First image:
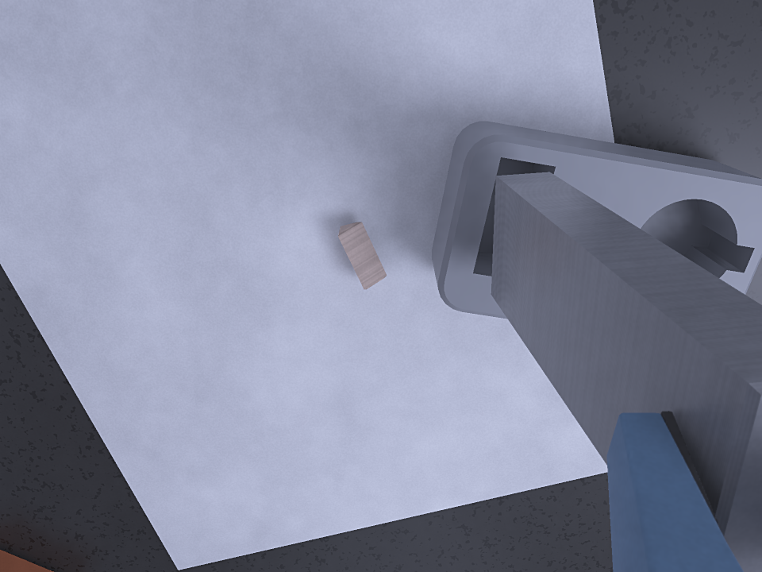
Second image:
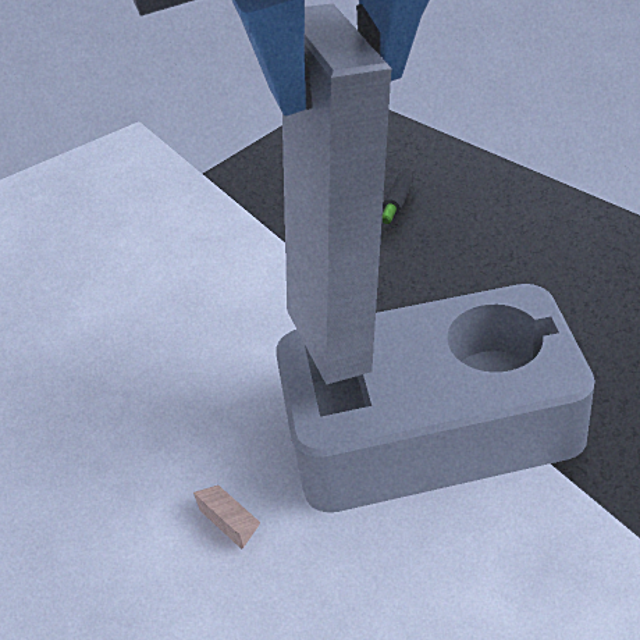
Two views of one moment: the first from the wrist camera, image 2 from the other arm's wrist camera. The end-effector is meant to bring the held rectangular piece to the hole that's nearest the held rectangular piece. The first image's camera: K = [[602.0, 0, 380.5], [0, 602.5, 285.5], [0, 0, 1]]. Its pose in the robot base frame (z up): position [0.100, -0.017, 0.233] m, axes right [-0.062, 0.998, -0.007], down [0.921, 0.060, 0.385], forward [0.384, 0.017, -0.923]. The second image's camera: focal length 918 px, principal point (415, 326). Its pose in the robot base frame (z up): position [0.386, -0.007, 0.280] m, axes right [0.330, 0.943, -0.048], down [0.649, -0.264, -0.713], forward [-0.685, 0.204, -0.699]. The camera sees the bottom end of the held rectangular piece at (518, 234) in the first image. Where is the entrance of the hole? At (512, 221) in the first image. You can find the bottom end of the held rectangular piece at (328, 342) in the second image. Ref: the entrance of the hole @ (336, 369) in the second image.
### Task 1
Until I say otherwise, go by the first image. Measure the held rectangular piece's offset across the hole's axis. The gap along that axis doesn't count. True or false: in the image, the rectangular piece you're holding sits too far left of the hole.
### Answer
True
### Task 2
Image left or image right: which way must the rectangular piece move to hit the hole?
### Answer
Image right
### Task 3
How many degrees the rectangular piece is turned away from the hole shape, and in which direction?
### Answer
12° counterclockwise
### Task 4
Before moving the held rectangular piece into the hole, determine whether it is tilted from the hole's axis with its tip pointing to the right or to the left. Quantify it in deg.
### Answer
left, 7 degrees
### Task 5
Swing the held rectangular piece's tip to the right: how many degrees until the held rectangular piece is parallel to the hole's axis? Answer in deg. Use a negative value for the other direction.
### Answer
7
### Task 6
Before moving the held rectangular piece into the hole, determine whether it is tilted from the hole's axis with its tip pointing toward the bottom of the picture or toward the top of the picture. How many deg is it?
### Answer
up, 1 degree
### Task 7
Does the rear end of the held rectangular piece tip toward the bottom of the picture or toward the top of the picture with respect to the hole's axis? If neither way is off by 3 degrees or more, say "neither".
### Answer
neither
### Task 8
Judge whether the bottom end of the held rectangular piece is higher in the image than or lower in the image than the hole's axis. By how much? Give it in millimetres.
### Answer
0 mm
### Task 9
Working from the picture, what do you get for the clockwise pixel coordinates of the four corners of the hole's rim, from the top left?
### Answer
(500, 157), (555, 166), (524, 281), (472, 273)
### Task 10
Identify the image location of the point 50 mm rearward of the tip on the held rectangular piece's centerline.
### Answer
(584, 301)
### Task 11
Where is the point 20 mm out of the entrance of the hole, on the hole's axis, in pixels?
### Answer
(525, 240)
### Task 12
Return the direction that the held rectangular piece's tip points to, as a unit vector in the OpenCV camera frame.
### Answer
[-0.12, -0.40, 0.91]
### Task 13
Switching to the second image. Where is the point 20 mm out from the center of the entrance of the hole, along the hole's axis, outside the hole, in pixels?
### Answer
(329, 331)
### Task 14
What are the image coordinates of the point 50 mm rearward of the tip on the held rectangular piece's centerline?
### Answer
(330, 230)
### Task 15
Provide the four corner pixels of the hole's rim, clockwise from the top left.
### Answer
(302, 336), (350, 327), (371, 405), (320, 416)
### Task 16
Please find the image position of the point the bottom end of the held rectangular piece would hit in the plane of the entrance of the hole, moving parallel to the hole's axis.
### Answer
(332, 370)
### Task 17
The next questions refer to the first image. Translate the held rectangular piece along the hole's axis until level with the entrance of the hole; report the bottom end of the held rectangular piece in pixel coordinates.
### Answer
(509, 221)
